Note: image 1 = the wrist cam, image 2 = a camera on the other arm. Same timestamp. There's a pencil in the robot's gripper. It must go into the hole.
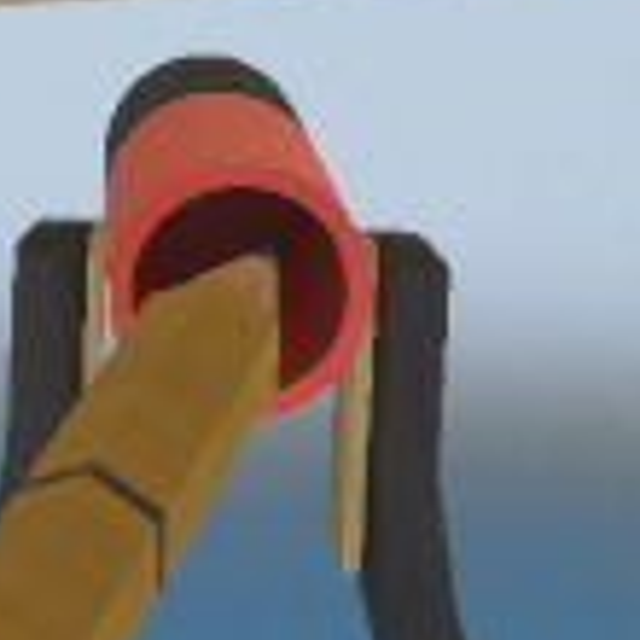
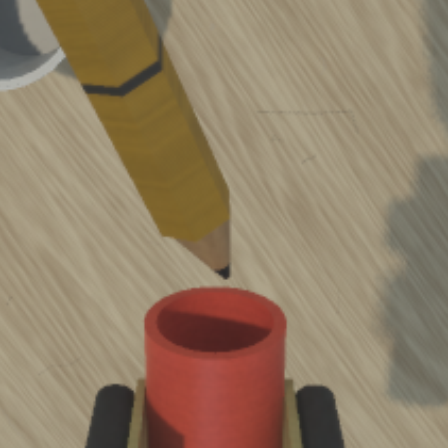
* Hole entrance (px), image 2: [215, 320]
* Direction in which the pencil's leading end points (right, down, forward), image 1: [0.40, -0.50, 0.76]
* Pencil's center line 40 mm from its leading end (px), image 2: [113, 46]
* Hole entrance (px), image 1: [239, 293]
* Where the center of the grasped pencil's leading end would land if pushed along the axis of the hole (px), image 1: [263, 242]
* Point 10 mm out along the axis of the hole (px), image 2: [215, 254]
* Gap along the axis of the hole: 4.7 mm
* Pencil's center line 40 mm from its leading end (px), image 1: [76, 559]
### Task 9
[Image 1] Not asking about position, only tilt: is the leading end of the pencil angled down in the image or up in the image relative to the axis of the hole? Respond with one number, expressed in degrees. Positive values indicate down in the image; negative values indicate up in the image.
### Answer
-18.6
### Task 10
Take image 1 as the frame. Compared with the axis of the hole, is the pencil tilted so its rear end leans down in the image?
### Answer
Yes
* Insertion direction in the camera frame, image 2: [0.00, 0.90, 0.45]
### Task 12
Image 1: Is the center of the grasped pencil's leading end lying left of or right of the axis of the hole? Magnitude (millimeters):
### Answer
Right, 1.7 mm
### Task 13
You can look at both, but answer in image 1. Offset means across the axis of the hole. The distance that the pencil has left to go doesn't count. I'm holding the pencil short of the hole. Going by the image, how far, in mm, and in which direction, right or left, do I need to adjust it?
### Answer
1.7 mm, left
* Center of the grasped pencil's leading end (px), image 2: [226, 276]
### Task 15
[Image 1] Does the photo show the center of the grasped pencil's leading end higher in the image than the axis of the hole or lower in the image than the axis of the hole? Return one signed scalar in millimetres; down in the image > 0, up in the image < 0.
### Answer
-3.8
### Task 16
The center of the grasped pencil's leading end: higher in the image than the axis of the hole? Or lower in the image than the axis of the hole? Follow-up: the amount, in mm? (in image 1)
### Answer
Higher, 3.8 mm
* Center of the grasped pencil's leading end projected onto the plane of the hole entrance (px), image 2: [226, 306]
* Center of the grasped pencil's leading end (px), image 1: [267, 254]
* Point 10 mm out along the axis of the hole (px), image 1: [245, 320]
